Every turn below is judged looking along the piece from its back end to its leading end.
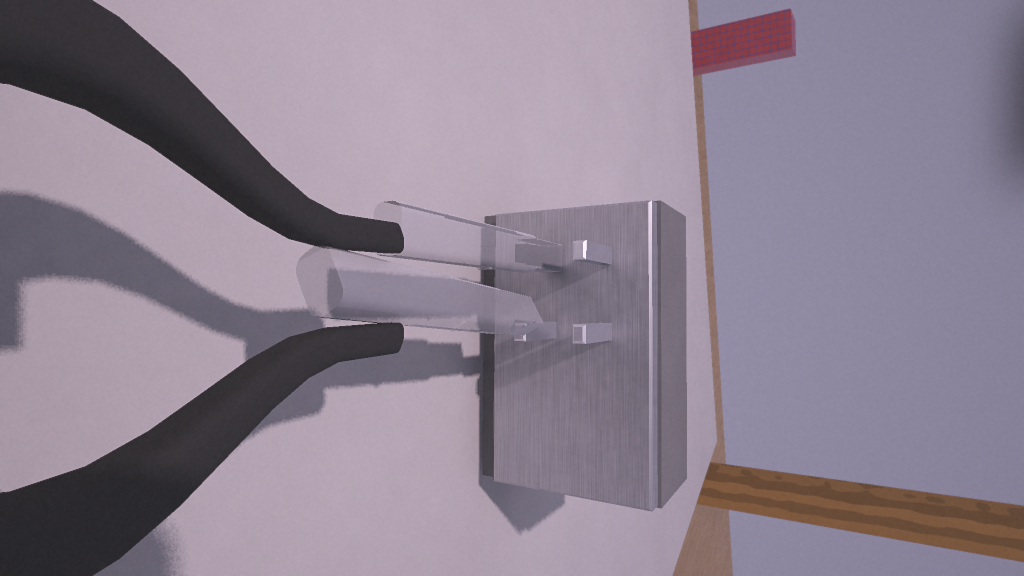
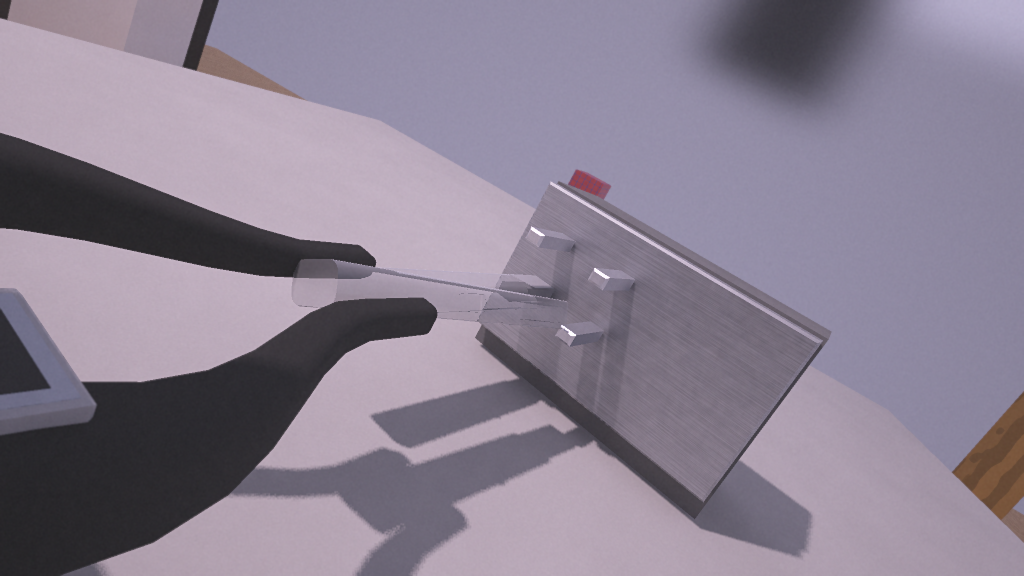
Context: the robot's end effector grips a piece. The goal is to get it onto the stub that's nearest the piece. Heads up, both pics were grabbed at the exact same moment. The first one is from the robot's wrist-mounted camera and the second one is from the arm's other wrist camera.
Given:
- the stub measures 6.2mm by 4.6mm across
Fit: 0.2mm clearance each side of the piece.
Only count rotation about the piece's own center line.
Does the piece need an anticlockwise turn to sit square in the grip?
no
